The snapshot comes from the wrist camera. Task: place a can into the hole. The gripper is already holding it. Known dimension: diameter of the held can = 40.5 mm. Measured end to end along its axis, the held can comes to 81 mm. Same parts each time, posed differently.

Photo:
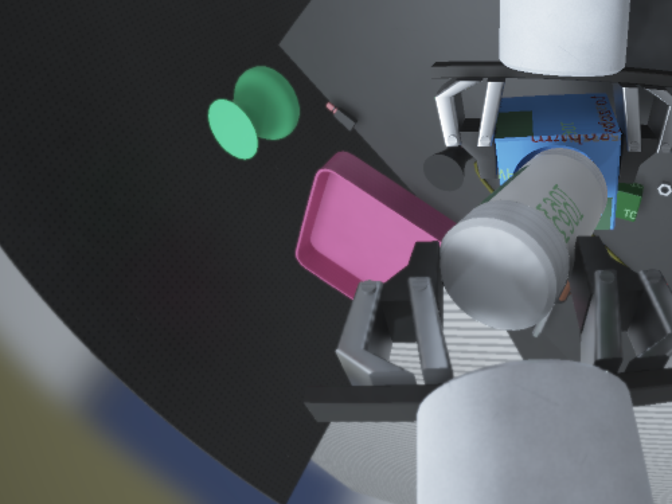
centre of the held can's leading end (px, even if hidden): (564, 190)
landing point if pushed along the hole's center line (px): (562, 173)
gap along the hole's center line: 13 mm

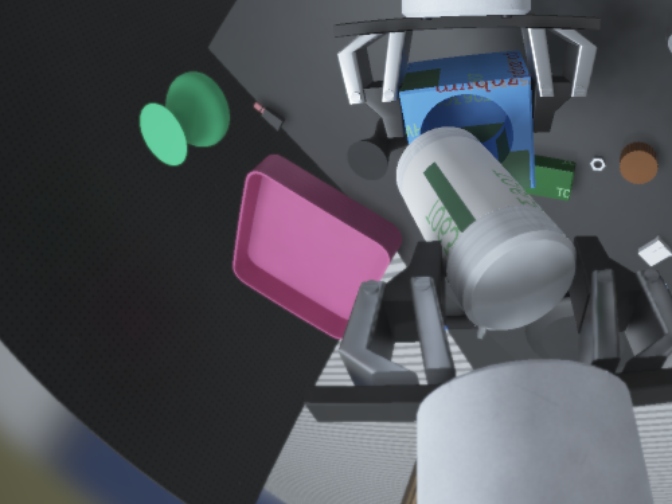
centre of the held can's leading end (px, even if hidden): (440, 167)
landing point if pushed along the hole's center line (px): (441, 152)
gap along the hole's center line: 15 mm
